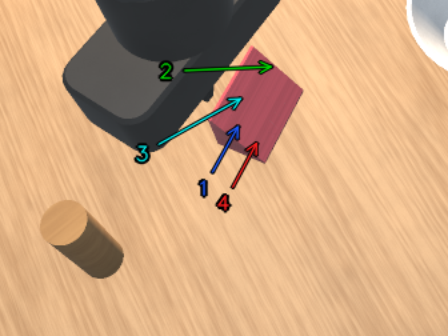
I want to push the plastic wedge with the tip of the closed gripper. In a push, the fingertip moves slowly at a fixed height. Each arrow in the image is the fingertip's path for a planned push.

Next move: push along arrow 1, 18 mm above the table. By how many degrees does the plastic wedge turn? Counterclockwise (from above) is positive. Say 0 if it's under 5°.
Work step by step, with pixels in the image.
The push goes from (212, 172) to (237, 126).
In the image, it goes mostly up.
The center of mass is at (252, 105).
The push's line passes through the center of mass.
Pushing up, through the center of mass, slides it with almost no turn.
Answer: 0
